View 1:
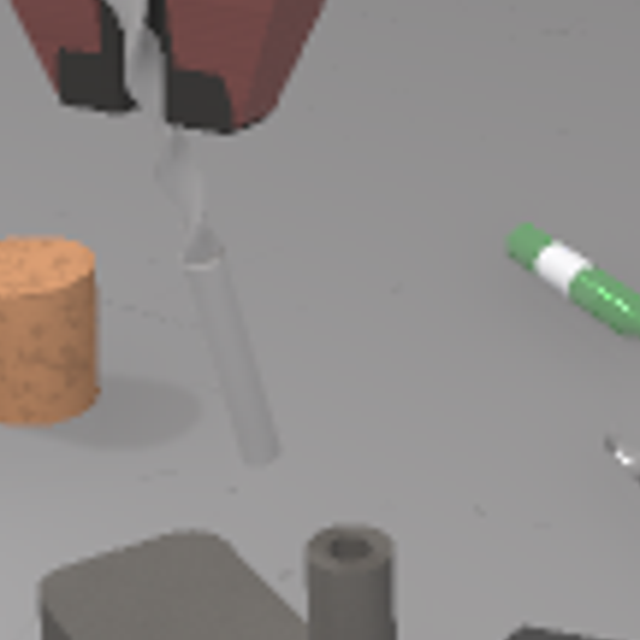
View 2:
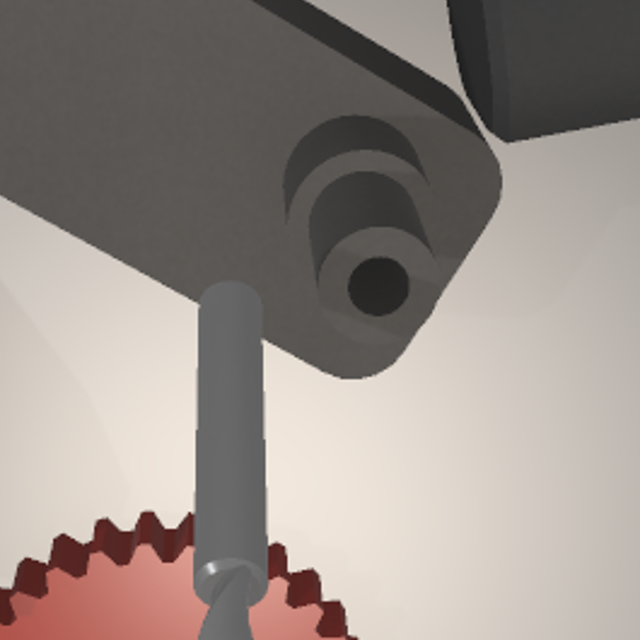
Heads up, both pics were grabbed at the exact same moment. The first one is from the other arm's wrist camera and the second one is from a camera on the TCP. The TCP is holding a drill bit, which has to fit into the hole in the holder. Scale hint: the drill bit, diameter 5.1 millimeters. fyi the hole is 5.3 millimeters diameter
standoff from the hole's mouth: 9 mm
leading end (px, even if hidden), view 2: (230, 302)
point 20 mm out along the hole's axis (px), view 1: (345, 399)
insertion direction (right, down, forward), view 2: [0.00, -0.44, 0.90]
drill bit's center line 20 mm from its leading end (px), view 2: (230, 469)
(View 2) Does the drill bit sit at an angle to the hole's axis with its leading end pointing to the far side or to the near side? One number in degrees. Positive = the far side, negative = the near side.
-18
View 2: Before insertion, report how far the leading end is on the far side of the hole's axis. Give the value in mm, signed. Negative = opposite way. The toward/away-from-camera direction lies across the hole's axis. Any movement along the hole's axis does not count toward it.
-3
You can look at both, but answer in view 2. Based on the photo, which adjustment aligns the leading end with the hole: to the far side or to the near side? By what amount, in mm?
3 mm to the far side
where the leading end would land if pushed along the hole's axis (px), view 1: (264, 515)
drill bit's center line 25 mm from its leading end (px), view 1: (215, 300)
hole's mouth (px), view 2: (378, 286)
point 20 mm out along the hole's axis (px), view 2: (400, 369)
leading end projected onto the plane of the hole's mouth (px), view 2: (230, 270)
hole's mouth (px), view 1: (349, 548)
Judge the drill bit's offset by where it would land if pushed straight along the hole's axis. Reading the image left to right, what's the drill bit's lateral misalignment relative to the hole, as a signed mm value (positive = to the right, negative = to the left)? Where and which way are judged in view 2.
-12 mm
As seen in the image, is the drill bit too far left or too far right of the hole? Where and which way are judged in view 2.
Too far left
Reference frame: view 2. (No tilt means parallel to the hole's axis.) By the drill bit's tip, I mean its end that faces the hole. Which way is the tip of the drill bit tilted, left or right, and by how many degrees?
Right, 2 degrees
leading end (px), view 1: (261, 454)
